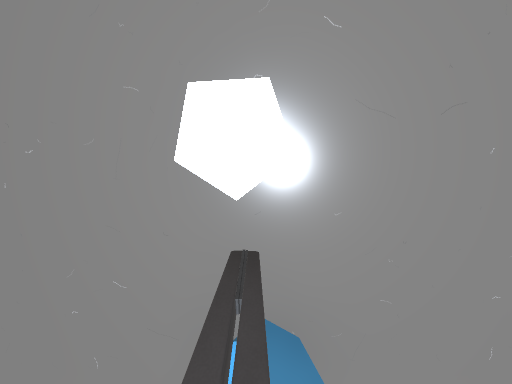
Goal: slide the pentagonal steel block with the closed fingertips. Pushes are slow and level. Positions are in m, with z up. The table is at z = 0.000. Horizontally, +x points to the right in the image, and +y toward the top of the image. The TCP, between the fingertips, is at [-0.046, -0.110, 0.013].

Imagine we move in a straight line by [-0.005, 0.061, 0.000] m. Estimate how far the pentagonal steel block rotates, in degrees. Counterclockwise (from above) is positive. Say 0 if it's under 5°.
0

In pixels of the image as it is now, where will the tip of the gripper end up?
[233, 141]

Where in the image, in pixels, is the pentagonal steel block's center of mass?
[237, 137]

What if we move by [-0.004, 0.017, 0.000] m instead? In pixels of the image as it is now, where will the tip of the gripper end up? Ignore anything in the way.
[238, 227]
